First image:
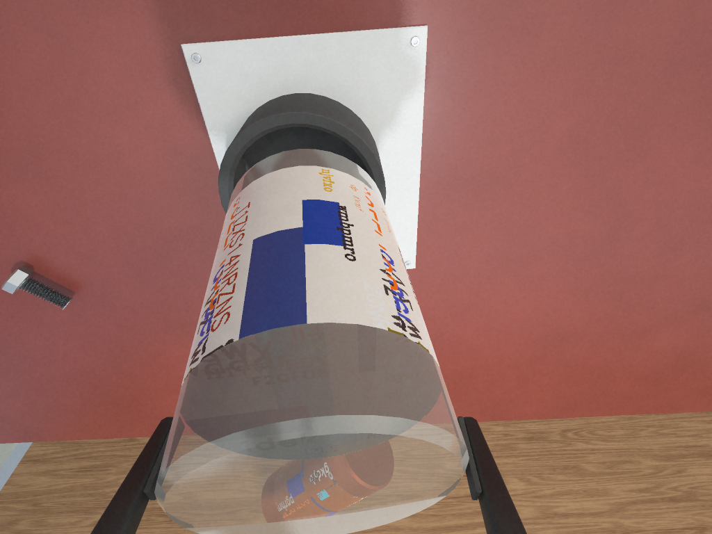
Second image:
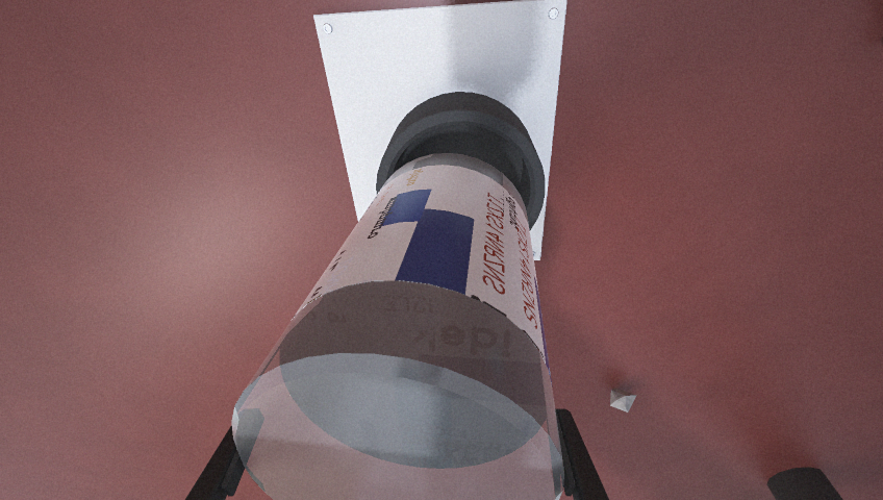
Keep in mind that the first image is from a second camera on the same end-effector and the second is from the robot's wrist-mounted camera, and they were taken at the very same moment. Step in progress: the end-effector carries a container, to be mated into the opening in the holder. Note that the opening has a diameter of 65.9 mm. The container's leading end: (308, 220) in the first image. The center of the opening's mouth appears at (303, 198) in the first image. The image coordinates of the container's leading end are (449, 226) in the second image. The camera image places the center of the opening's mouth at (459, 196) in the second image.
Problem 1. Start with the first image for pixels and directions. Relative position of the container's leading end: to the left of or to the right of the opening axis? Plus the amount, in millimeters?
4 mm right
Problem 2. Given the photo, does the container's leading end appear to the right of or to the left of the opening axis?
right
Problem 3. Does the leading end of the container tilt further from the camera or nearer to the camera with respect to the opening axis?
nearer
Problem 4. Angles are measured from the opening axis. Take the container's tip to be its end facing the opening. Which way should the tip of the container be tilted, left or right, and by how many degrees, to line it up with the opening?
Right, 5.3 degrees
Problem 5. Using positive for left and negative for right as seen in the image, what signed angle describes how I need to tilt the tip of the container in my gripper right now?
-5.3°
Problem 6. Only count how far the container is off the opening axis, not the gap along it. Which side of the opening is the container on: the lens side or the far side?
the lens side
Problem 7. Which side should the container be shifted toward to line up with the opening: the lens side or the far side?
the far side
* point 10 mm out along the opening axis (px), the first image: (302, 209)
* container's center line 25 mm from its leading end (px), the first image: (310, 258)
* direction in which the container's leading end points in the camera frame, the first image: [-0.12, -0.66, 0.74]
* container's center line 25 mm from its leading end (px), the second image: (442, 258)
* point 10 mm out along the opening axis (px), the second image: (459, 207)
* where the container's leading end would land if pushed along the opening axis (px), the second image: (451, 200)
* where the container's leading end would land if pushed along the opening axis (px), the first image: (311, 194)
